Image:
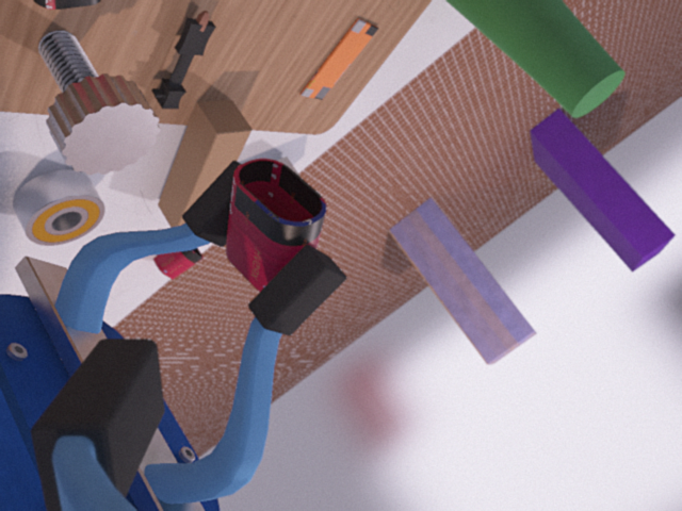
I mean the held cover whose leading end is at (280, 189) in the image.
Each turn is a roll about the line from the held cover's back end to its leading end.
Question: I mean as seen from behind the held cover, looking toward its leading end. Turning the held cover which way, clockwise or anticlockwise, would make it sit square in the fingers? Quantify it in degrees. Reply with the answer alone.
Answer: Anticlockwise, 7°

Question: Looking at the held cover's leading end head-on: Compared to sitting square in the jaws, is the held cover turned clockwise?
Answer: No

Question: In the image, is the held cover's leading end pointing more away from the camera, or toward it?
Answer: Toward

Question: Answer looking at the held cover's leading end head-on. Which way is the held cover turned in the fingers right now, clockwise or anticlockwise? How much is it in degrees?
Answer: Anticlockwise, 7°
